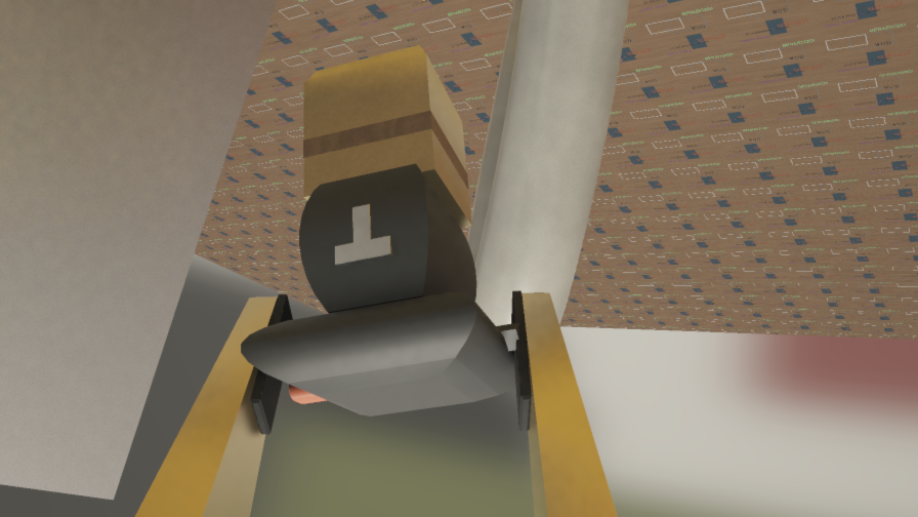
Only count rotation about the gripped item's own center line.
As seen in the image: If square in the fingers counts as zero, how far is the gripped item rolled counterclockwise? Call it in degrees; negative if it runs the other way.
14.9

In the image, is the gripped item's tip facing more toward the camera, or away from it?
away

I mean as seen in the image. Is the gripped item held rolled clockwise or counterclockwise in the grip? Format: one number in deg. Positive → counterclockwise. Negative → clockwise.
14.9
